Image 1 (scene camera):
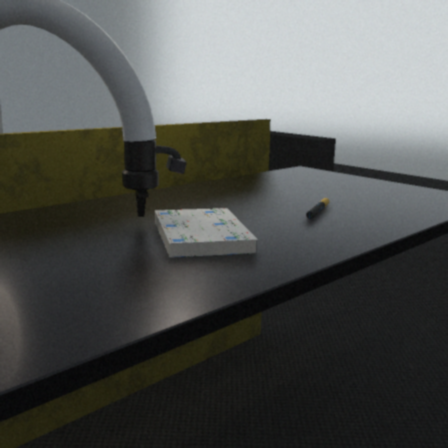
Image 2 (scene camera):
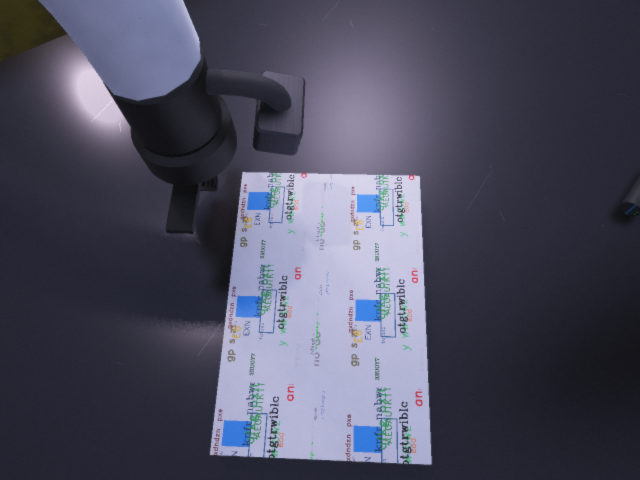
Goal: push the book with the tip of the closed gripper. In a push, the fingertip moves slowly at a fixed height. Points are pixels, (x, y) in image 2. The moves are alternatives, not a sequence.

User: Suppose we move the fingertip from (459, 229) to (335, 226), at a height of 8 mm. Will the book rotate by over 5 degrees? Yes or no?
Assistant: Yes

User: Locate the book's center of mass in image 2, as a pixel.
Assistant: (325, 305)

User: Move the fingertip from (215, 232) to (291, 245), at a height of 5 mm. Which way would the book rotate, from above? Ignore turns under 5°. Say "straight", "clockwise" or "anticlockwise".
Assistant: clockwise
